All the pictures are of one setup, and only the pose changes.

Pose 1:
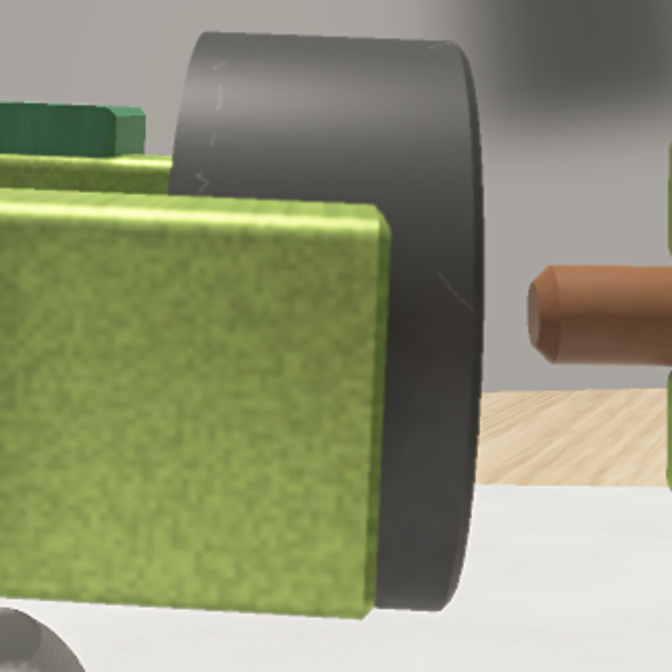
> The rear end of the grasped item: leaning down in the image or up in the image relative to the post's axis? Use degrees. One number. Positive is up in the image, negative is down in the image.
+2.1
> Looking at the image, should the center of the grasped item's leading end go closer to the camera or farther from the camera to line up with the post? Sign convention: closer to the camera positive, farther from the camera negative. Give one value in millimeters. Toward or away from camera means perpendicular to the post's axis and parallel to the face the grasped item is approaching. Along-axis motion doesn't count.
+1.4
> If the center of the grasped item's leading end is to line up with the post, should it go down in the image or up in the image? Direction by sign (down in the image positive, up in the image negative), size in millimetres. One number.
-0.2
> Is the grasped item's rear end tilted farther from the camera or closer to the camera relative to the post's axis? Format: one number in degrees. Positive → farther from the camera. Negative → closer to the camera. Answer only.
+0.7
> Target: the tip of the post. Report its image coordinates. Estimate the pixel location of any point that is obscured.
(533,314)

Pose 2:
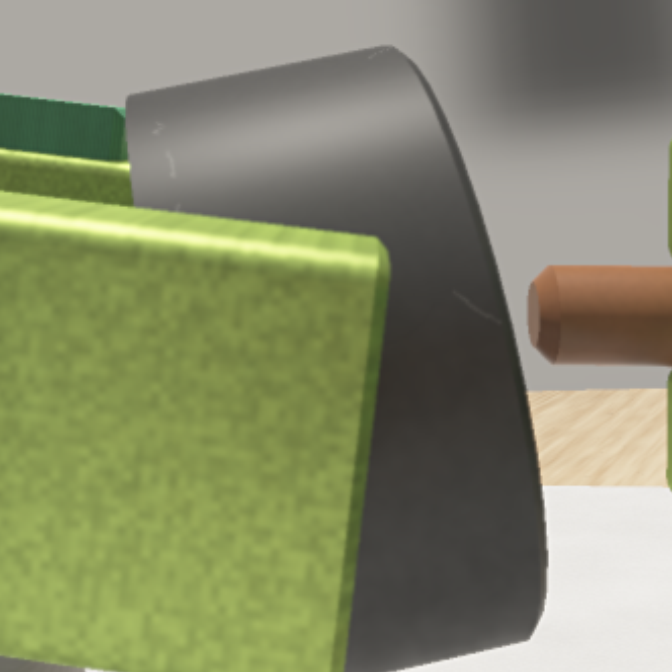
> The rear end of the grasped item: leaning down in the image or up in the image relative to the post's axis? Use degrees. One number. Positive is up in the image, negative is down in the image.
-12.4
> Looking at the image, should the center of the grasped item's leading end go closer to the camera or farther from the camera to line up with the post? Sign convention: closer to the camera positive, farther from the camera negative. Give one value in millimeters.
-3.9
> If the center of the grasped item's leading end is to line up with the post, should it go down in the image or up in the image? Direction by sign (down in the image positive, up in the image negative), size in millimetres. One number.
-1.2
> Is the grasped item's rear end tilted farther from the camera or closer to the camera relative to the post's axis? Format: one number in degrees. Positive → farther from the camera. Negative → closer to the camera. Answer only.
-3.2
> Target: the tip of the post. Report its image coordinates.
(533,314)

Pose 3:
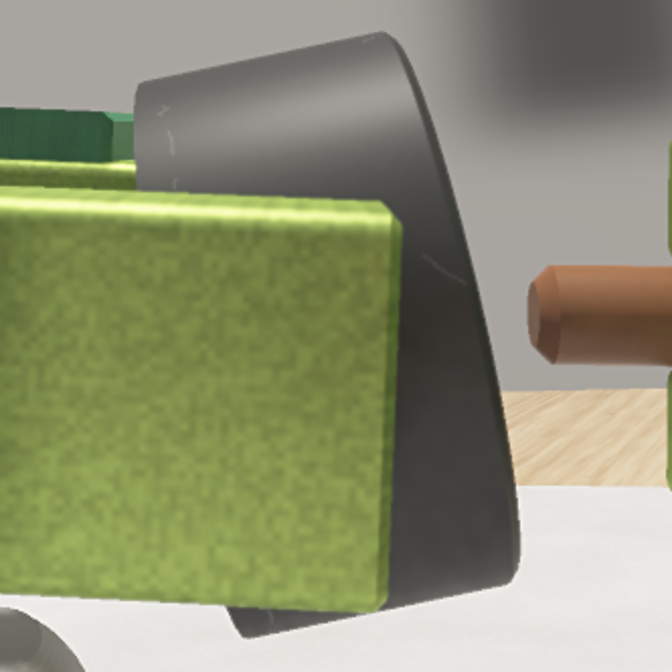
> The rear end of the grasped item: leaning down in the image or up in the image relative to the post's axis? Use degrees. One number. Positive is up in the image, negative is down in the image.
-12.5
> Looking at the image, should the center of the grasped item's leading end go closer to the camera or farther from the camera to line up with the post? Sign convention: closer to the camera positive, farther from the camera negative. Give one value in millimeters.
+1.9
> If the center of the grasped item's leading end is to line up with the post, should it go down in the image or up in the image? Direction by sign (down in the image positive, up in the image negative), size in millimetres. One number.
+1.4
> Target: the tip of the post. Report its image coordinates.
(533,314)

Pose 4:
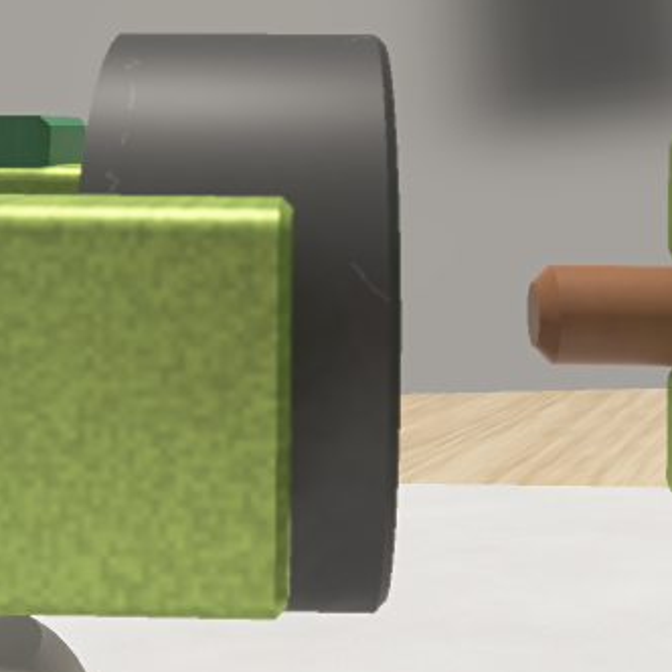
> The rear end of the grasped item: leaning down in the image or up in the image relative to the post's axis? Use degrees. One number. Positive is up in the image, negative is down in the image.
0.0
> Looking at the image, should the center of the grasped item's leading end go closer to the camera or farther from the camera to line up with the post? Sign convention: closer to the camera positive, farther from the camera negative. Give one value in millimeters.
0.0
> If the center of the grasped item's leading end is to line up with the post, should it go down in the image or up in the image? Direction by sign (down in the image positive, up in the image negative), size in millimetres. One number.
0.0
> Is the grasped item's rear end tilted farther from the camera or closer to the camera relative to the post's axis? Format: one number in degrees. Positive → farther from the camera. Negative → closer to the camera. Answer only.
0.0
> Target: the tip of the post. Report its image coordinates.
(533,314)

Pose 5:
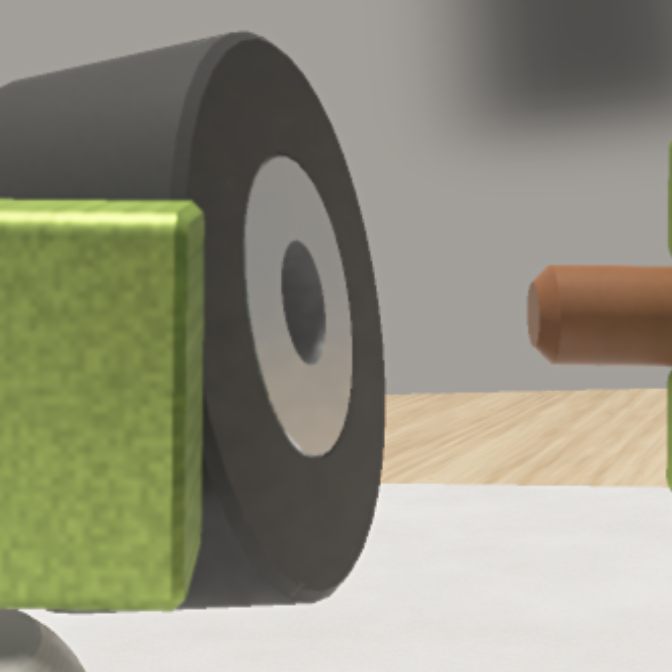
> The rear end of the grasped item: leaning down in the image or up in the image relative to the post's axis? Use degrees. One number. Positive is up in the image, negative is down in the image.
-7.8
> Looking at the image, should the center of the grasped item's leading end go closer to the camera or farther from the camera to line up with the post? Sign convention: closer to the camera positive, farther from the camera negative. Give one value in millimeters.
-0.5
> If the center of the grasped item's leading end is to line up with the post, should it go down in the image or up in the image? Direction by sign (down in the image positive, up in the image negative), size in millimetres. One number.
+0.7
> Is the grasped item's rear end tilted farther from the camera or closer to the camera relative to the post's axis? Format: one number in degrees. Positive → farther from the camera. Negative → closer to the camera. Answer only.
+19.4
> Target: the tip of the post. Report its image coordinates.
(533,314)

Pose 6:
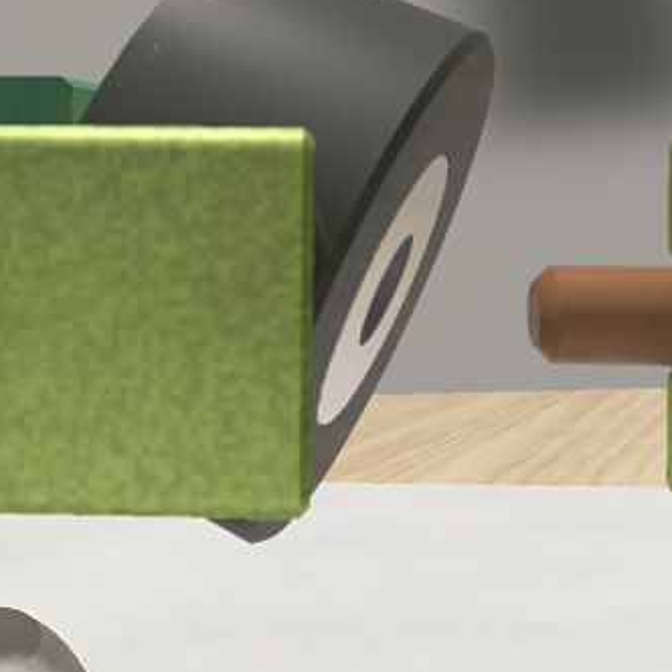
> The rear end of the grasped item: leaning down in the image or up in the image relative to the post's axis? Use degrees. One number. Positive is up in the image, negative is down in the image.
+24.4
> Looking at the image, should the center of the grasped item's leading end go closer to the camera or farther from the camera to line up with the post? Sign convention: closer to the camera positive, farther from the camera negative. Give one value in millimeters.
+1.0
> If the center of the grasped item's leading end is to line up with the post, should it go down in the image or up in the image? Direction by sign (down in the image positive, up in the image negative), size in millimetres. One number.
+1.8
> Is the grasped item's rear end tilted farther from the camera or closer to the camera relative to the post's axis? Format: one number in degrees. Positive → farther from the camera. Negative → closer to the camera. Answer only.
+13.0
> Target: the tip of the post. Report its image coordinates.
(533,314)

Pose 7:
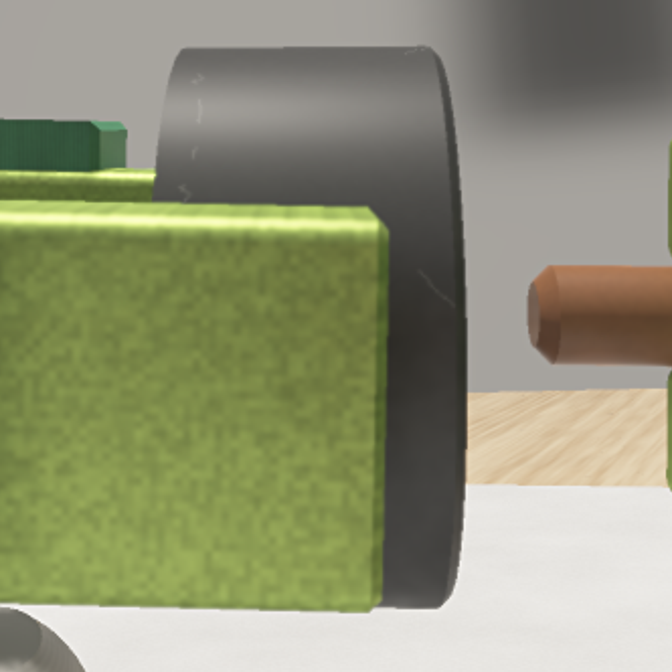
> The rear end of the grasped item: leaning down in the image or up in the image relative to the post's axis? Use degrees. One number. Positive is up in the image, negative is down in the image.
-0.6
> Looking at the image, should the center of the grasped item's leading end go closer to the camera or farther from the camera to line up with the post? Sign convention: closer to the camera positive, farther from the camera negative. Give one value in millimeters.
+2.8
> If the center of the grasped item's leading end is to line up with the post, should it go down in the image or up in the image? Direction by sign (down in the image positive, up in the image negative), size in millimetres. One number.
-0.2
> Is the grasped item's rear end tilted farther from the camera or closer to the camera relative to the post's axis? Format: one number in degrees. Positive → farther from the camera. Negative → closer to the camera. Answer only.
+1.0
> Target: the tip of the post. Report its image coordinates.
(533,314)

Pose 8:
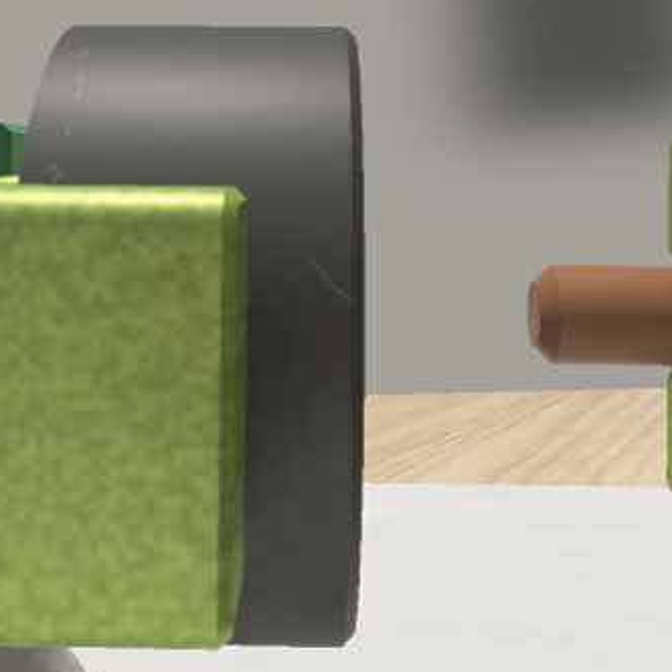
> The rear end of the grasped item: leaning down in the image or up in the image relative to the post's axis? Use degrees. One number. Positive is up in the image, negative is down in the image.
0.0
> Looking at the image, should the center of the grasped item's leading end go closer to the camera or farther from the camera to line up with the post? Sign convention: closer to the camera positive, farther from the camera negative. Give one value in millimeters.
-5.8
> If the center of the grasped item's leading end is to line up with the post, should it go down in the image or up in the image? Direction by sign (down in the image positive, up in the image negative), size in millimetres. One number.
-0.9
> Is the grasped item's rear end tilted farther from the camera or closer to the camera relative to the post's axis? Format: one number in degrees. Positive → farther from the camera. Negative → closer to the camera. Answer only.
0.0
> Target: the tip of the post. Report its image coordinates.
(533,314)
